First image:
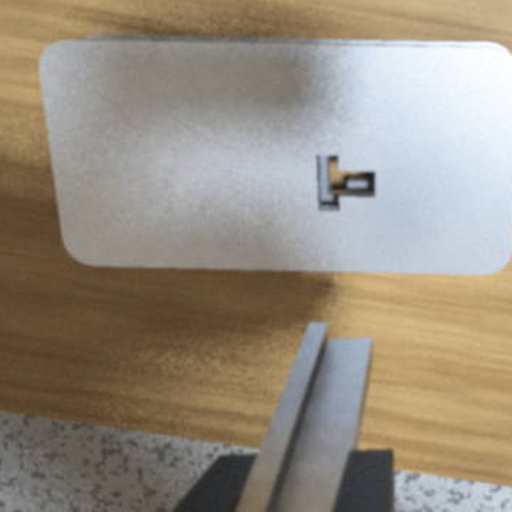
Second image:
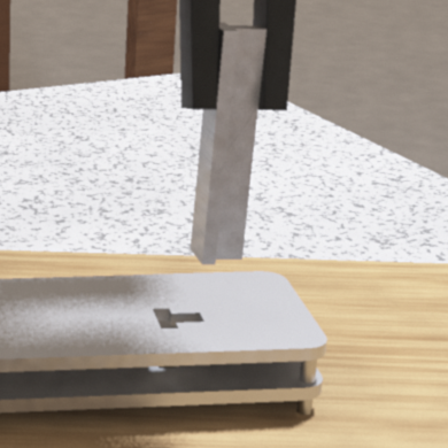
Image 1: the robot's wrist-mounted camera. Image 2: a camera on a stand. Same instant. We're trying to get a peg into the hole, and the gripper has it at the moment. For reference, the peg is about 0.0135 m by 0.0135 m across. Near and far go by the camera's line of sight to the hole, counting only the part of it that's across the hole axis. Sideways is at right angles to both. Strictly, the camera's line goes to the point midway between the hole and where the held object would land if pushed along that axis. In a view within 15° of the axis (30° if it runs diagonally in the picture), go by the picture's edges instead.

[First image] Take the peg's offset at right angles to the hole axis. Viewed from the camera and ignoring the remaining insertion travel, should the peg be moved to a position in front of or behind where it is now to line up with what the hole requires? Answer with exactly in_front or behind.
in_front

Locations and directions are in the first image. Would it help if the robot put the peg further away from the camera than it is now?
No

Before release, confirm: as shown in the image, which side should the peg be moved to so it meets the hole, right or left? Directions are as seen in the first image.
Left

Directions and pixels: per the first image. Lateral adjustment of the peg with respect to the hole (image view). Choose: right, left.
Left

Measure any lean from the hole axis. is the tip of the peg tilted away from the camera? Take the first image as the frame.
yes

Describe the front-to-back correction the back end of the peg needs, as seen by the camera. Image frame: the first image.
Leaning away from the camera
